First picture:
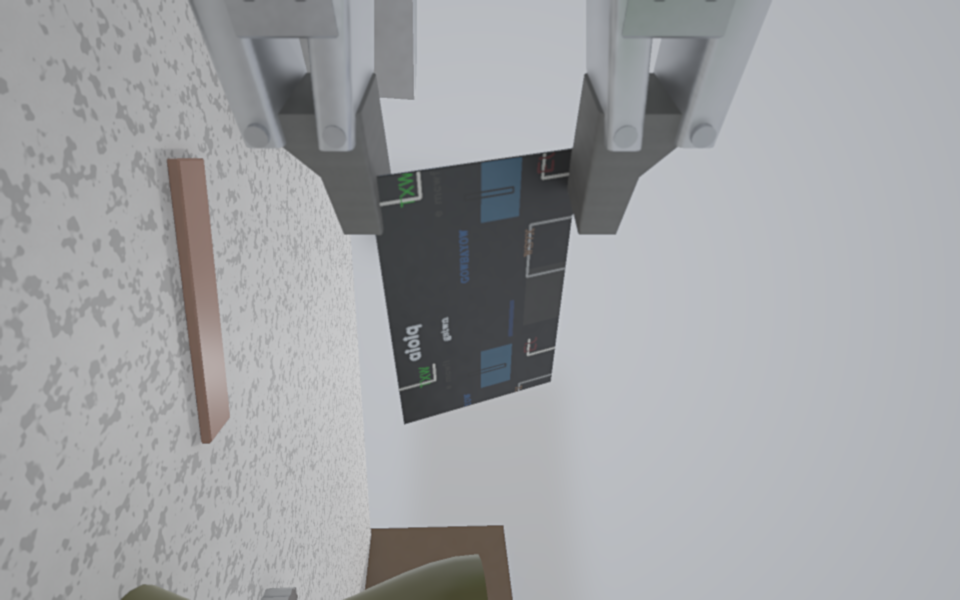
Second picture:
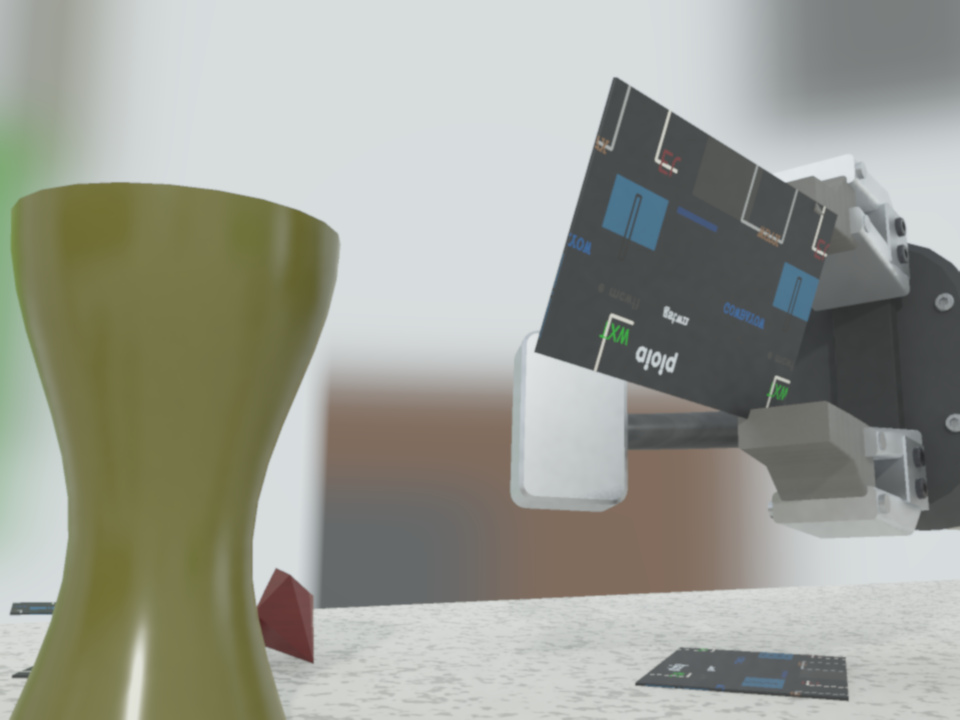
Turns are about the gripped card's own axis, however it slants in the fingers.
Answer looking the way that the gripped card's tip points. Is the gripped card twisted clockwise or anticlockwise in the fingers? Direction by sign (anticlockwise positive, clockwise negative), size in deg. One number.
+20.6
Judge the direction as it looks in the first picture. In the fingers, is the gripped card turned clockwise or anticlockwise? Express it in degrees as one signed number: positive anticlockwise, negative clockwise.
+20.6
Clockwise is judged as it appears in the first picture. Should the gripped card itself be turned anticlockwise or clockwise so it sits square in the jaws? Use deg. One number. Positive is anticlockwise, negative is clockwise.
-20.6
